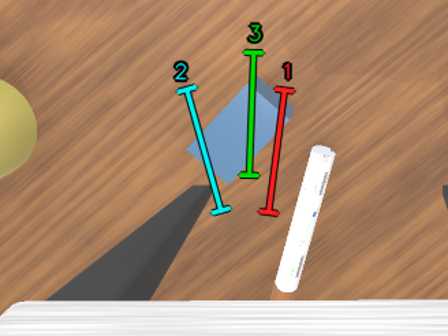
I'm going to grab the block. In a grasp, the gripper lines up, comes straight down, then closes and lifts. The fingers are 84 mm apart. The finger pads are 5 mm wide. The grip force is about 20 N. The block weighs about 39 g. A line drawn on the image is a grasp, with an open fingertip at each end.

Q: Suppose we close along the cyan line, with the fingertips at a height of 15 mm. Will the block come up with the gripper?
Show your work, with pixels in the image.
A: Open fingertips: [186, 89] and [221, 210]
Way in: clear.
The fingers overlap it by 6 mm from their tips.
They meet a corner or a slope.
That's too steep for friction to hold.
Answer: No
